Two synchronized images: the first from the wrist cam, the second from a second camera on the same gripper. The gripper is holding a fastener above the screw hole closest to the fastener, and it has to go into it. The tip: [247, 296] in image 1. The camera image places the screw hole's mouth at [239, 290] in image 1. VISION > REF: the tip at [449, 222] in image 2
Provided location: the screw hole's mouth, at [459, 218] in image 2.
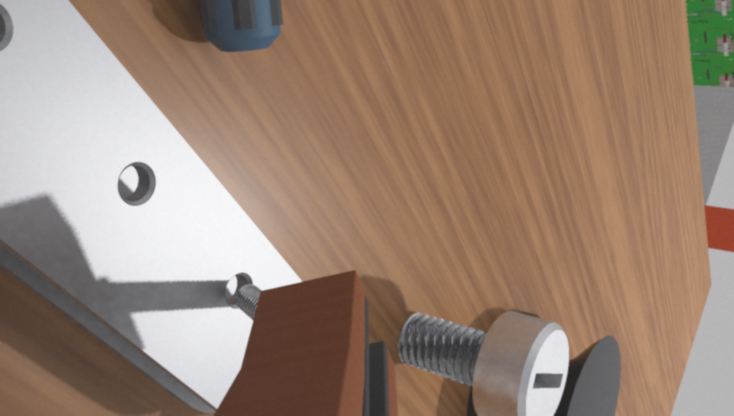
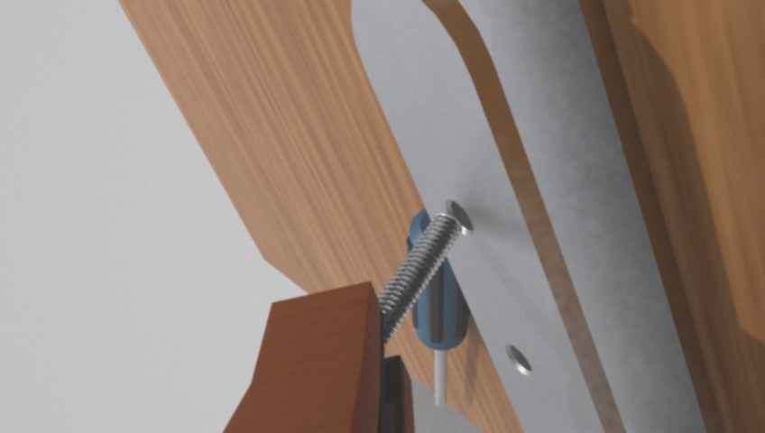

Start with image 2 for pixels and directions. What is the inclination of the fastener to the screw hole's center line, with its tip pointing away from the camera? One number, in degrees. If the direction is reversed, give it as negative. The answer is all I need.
+8
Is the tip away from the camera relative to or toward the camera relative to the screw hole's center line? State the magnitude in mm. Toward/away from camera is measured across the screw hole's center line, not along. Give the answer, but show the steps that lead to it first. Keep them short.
Image 2: tip at [449, 222], screw hole at [459, 218]
Image 1: tip at [247, 296], screw hole at [239, 290]
Let g be the gap along the axis, d the offset away from image 2's camera, and s the offset downward in image 2
s ≈ -0.3 mm
In image 2 it looks 1.9 mm out along the axis: 0.92 g + 0.39 d = 1.9
In image 1 it looks 0.7 mm across the axis (down is positive): -0.99 d + 0.14 s = 0.7
Solving: g = 2.4 mm, d = -0.7 mm
Answer: toward, 0.7 mm
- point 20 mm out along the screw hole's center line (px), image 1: [309, 313]
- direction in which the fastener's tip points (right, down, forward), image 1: [-0.54, -0.21, 0.82]
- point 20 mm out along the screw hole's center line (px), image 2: [373, 276]
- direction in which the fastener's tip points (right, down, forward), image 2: [0.54, -0.72, 0.43]
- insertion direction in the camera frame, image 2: [0.80, -0.52, 0.31]
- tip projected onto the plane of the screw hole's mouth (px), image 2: [459, 215]
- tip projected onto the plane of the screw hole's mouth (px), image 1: [239, 294]
